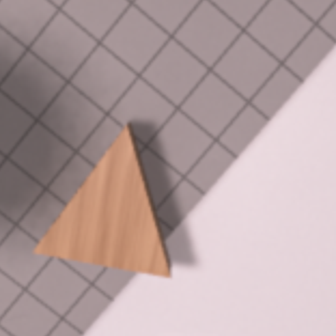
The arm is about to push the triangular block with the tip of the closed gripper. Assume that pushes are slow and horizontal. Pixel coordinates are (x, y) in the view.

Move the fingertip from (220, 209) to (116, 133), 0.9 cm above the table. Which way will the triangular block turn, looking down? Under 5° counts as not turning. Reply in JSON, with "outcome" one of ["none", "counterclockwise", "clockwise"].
{"outcome": "counterclockwise"}
